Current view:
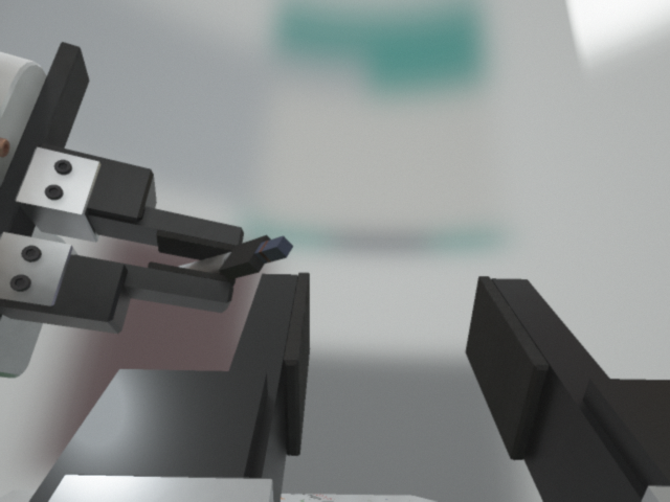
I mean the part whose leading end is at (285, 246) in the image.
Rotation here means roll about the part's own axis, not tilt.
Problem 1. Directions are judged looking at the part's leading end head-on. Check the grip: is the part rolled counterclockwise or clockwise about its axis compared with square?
Clockwise

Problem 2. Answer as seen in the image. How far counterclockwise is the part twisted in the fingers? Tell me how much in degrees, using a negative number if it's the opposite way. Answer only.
-24
